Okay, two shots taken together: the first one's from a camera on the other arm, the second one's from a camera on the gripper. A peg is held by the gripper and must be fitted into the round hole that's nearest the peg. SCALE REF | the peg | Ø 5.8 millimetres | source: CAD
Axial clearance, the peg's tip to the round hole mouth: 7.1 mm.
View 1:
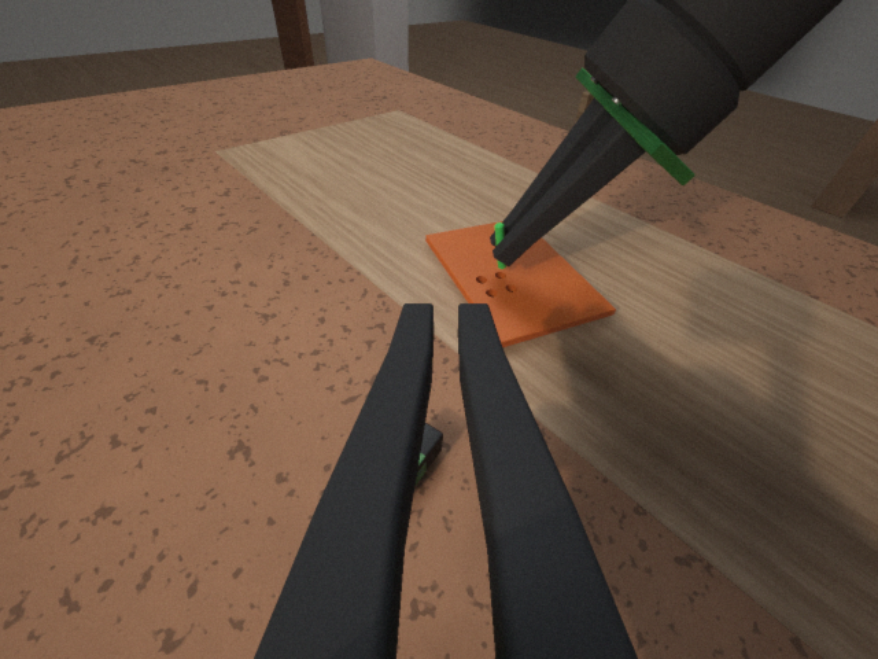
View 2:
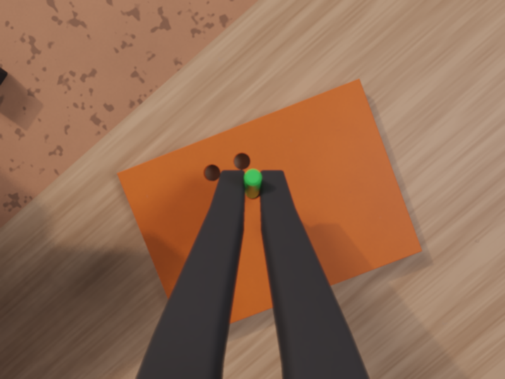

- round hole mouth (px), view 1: x=500, y=275
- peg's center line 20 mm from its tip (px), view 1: x=500, y=241
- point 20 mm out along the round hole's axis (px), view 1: x=505, y=250
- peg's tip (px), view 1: x=502, y=267
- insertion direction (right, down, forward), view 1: [-0.06, 0.71, 0.71]
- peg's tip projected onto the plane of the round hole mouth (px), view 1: x=500, y=275
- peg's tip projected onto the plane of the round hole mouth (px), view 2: x=252, y=191
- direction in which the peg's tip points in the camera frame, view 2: [-0.01, 0.16, 0.99]
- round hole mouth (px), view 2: x=253, y=191
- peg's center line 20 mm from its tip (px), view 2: x=252, y=183
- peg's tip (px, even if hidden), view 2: x=252, y=191
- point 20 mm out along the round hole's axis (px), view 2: x=253, y=194
